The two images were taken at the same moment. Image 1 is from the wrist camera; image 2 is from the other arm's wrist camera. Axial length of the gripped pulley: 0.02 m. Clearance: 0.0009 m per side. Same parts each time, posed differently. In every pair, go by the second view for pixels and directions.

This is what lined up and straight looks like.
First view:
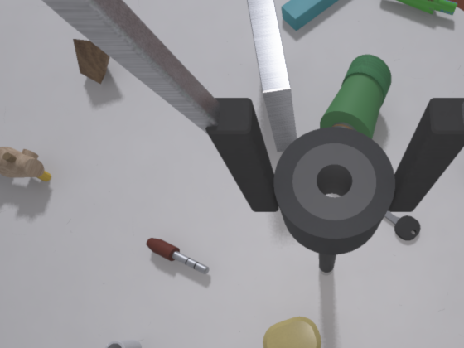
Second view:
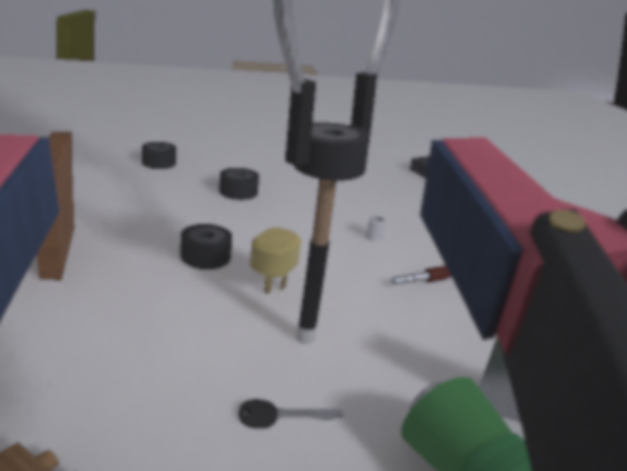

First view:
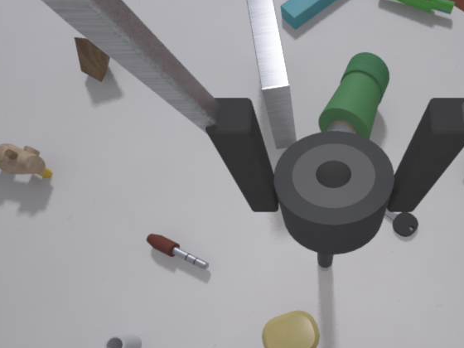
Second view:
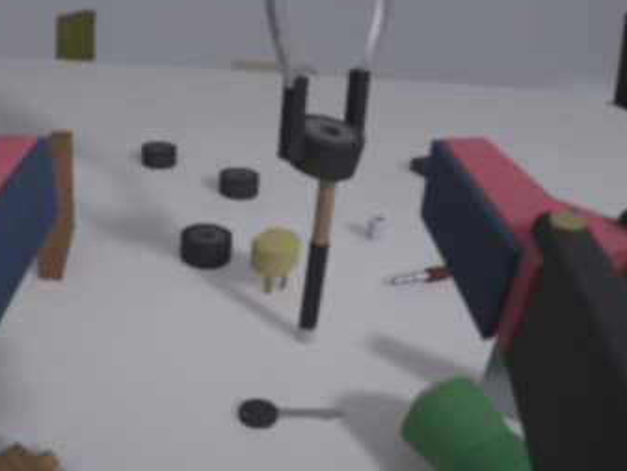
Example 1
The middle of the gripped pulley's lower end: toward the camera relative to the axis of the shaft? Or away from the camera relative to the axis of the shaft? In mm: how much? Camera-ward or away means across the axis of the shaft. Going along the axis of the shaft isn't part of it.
away, 2.6 mm
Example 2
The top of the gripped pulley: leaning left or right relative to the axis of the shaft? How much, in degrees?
right, 10 degrees
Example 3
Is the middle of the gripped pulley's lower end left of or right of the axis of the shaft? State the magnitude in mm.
left, 5.2 mm

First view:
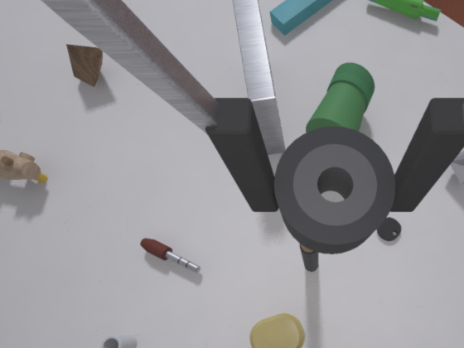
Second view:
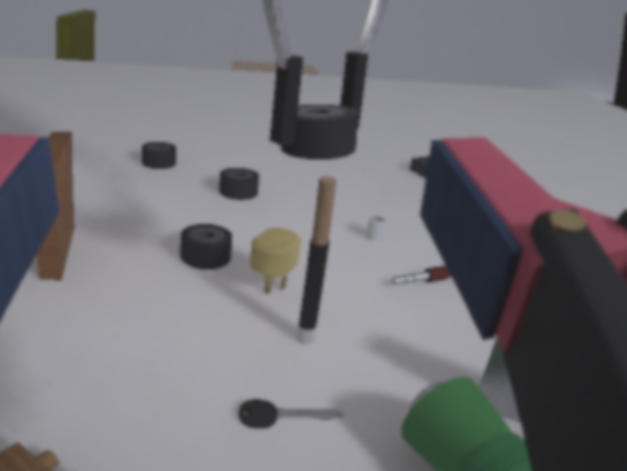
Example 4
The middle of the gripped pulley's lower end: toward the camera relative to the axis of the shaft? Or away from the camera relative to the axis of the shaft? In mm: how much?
toward, 8.0 mm
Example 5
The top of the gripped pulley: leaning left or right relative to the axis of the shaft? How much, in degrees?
left, 5 degrees
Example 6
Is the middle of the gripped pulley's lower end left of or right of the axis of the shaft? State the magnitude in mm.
left, 6.7 mm

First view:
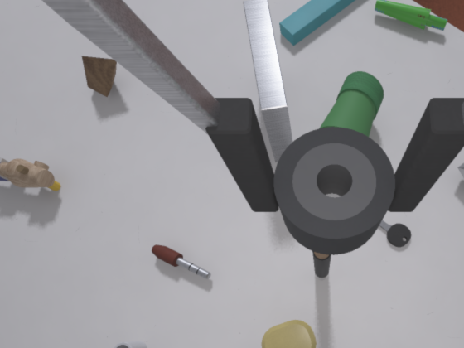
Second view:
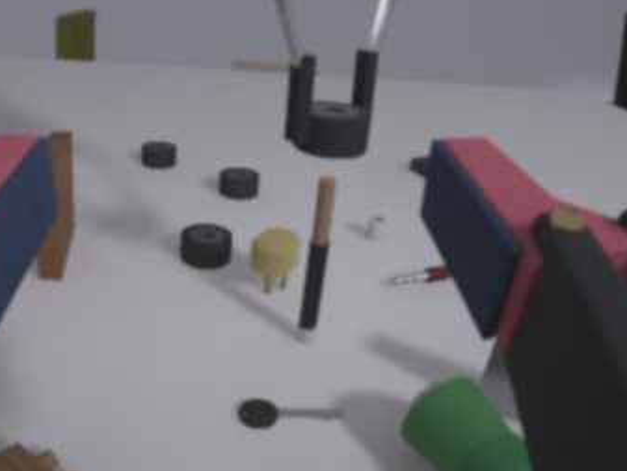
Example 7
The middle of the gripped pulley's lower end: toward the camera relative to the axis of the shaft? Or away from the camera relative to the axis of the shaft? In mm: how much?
toward, 3.9 mm
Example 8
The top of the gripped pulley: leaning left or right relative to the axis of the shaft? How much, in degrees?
0 degrees
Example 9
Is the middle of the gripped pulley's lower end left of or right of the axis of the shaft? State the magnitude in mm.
left, 0.9 mm

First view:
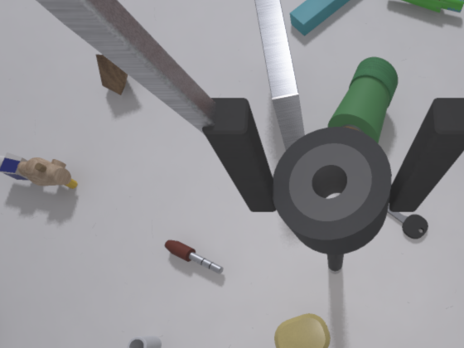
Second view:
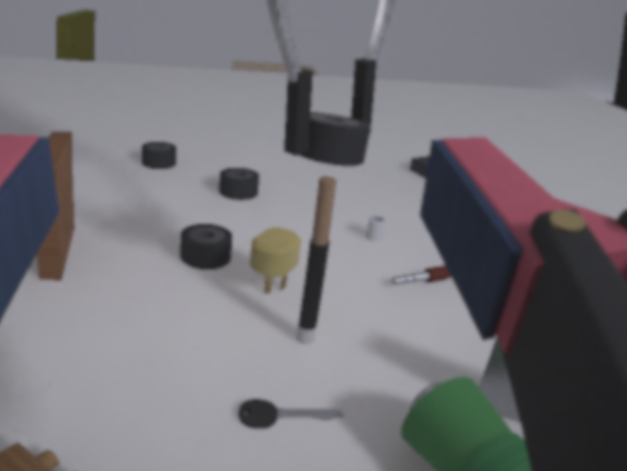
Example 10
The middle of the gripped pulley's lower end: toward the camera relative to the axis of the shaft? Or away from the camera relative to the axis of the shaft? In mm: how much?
away, 1.2 mm
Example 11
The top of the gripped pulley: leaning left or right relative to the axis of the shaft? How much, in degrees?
right, 4 degrees
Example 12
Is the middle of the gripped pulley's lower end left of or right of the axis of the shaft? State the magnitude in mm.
left, 1.4 mm
